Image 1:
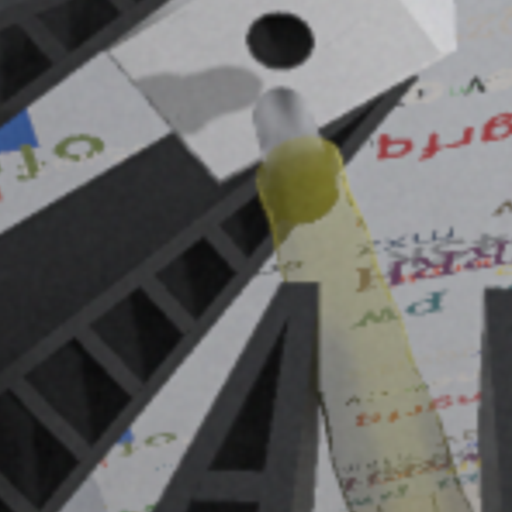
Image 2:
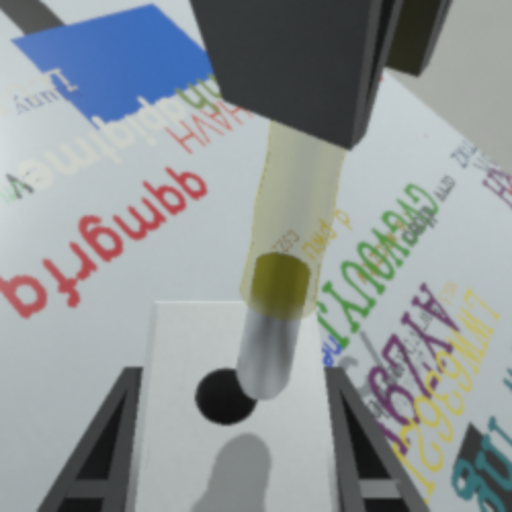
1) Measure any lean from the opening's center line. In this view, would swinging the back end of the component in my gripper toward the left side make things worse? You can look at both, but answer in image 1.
No

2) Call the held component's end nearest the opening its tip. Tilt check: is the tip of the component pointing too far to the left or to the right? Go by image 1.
left

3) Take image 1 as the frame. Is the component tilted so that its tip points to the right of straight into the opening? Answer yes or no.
no

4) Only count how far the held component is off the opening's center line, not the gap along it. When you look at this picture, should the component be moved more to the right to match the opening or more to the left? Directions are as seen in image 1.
left

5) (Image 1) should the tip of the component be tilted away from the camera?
no

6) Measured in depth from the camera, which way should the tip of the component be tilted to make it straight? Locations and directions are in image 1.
Toward the camera

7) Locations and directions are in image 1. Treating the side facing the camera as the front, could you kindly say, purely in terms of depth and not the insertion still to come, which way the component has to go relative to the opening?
Toward the front

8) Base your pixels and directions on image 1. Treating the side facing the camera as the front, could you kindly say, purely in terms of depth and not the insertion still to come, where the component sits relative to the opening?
Behind it
